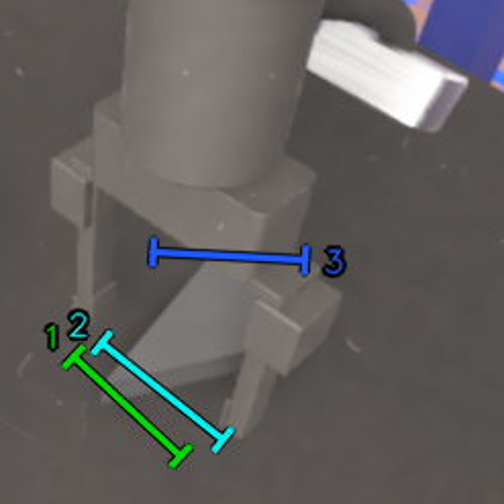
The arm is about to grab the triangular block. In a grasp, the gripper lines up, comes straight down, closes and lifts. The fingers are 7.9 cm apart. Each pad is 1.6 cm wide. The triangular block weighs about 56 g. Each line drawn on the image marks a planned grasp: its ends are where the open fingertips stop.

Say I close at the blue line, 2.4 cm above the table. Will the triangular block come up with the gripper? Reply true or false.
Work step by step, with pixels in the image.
Open fingertips: (153, 252) and (305, 260)
Way in: clear.
Between the pads: nothing. They close 0.8 cm short of it.
Answer: false
